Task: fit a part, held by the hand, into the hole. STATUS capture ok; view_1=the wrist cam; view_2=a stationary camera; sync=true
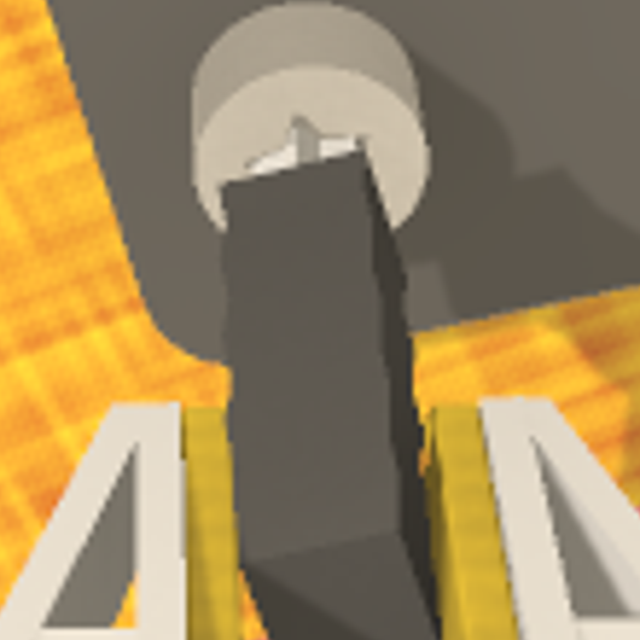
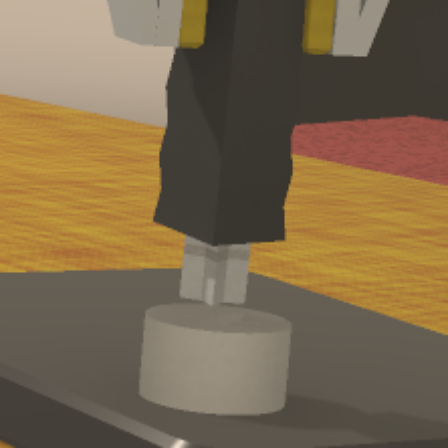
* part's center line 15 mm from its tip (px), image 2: (229, 125)
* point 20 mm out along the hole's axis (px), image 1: (335, 396)
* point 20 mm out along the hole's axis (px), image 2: (238, 84)
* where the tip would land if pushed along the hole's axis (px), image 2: (210, 315)
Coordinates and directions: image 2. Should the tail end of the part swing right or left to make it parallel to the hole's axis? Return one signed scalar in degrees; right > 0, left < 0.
-1
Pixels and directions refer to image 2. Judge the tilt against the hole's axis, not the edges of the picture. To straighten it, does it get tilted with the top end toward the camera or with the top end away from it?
Top away
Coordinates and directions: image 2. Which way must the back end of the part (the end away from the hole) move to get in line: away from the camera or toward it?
Away from the camera
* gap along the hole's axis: 1 mm
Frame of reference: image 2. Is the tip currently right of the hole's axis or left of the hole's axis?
left
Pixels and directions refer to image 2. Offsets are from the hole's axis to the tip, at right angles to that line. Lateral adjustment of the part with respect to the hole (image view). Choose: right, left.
Right
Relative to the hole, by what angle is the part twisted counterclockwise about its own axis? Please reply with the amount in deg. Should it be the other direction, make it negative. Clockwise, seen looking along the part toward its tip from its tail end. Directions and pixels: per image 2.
3
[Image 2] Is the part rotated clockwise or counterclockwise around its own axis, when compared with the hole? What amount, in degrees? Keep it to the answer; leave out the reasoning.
3° counterclockwise
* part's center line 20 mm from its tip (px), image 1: (327, 418)
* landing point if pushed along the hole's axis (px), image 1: (306, 147)
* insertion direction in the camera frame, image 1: [-0.01, -0.56, 0.83]
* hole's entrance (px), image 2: (218, 318)
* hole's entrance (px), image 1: (311, 167)
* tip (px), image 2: (211, 298)
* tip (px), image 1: (308, 162)
